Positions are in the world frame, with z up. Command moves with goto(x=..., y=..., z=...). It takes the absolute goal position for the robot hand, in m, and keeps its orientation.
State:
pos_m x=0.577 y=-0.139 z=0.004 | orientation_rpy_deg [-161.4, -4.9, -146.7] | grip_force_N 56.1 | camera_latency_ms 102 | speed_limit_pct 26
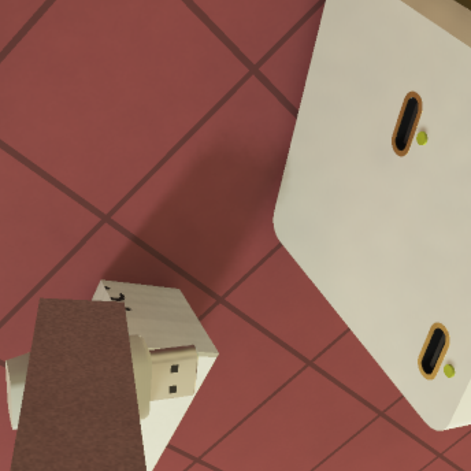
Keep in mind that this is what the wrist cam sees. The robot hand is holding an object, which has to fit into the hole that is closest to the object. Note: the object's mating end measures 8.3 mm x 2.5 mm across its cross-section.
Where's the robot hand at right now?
x=0.577 y=-0.139 z=0.004
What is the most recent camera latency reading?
102 ms
